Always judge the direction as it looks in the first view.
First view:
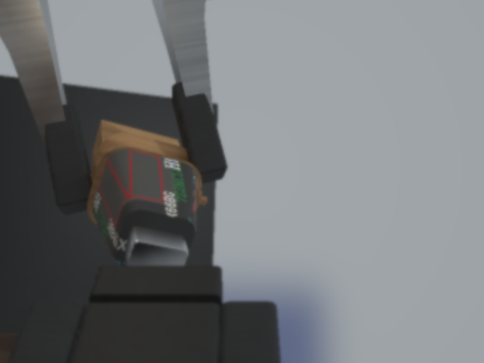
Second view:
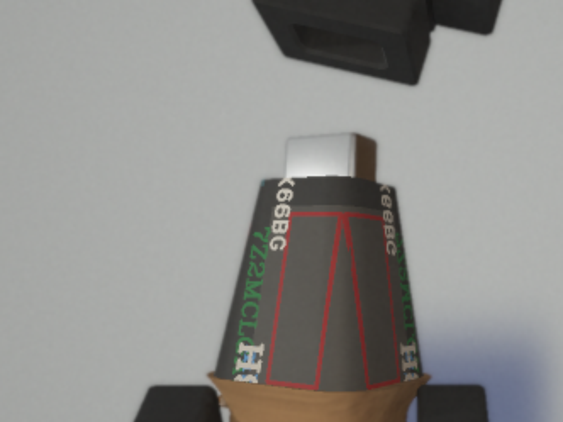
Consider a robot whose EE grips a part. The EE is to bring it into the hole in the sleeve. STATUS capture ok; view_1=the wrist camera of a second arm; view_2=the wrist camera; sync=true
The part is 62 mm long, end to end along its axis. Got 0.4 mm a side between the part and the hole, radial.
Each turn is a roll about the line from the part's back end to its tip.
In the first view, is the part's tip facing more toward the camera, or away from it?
Toward
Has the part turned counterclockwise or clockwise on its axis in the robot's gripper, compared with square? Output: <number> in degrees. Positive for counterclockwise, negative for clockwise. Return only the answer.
-27.3
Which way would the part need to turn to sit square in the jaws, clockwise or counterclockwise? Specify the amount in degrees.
Counterclockwise, 27.3°
